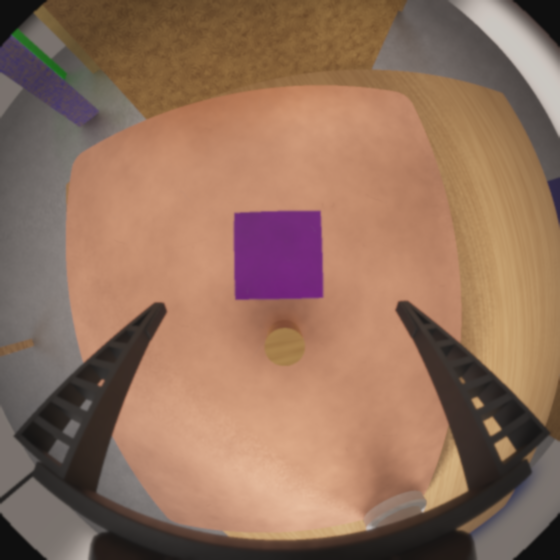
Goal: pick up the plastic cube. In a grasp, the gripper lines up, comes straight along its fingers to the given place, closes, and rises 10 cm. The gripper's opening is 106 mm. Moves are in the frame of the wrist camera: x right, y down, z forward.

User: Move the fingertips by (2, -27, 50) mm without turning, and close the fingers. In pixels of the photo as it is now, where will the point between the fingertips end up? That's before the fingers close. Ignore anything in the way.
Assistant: (283, 257)

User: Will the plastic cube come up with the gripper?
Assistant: Yes.
